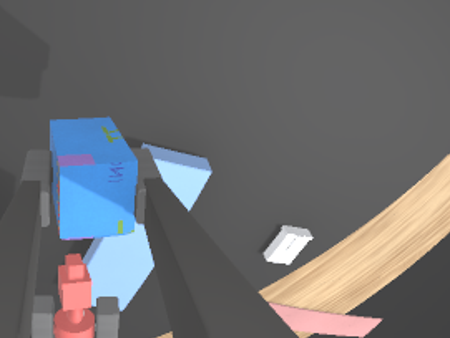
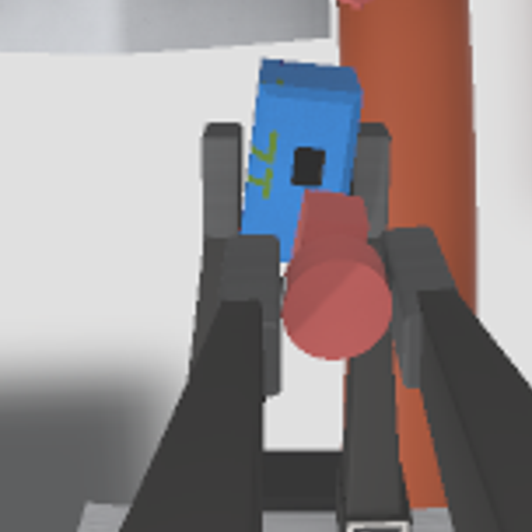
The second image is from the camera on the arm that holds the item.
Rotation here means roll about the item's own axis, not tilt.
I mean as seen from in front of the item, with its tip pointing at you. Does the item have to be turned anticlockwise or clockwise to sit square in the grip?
clockwise
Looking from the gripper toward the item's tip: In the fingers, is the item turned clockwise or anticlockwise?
clockwise
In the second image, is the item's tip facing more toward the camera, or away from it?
away
